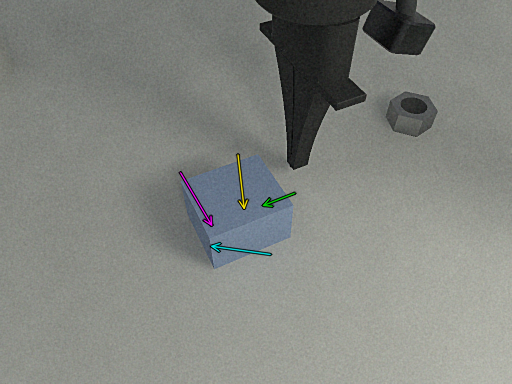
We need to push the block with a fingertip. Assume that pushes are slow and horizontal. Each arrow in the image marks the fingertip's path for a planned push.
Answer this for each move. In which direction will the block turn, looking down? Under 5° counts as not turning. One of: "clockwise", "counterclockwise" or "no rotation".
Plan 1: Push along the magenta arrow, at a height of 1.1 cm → counterclockwise
